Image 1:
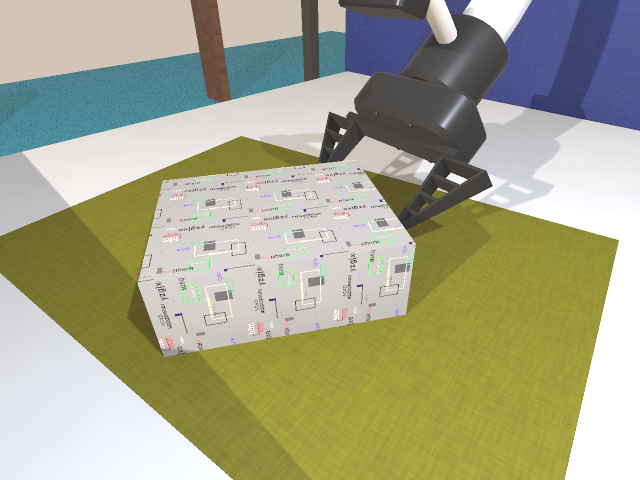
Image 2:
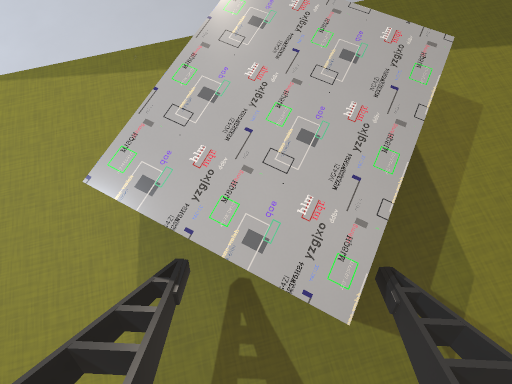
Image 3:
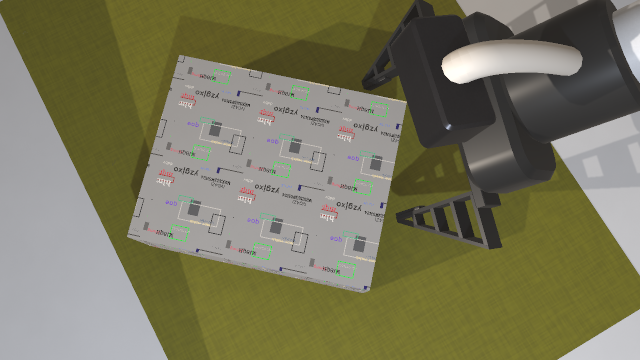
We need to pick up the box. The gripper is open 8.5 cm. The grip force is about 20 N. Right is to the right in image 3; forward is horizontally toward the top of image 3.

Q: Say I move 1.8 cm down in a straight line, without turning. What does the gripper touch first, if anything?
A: Nothing
